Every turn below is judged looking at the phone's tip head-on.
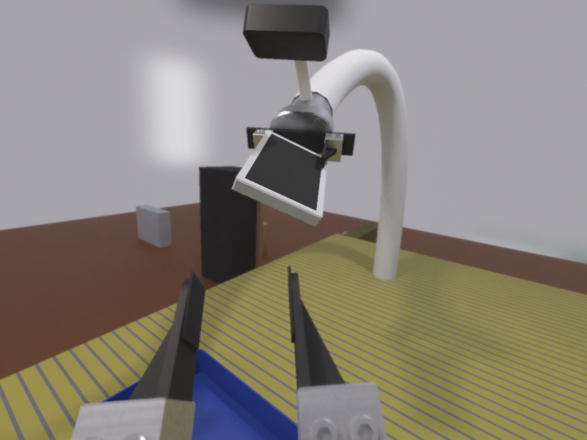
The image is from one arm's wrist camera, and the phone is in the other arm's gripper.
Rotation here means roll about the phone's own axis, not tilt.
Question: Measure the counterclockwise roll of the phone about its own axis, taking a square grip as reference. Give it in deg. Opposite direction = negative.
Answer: -24
